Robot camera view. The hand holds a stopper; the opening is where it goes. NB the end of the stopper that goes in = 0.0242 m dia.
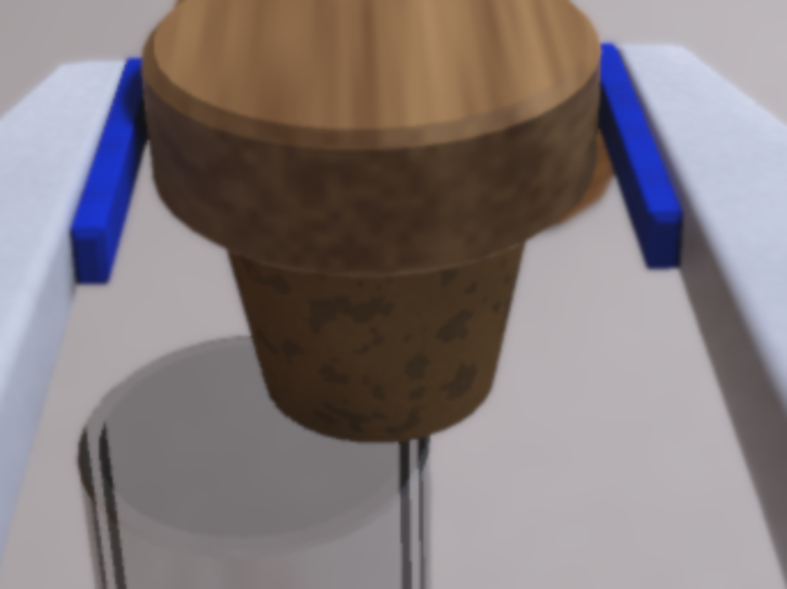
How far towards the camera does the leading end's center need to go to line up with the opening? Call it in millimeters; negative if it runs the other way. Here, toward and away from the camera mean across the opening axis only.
5.0
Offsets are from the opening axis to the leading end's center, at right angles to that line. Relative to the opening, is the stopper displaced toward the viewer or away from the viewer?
Away from the viewer
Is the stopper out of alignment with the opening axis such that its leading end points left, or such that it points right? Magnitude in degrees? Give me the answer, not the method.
0°
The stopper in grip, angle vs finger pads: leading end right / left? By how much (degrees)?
0°
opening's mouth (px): (253, 432)
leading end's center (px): (379, 370)
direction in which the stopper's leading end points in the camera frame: [0.04, 0.89, 0.46]
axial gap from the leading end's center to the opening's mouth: 1.7 mm
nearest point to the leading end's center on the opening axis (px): (252, 414)
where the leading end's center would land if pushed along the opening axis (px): (379, 387)
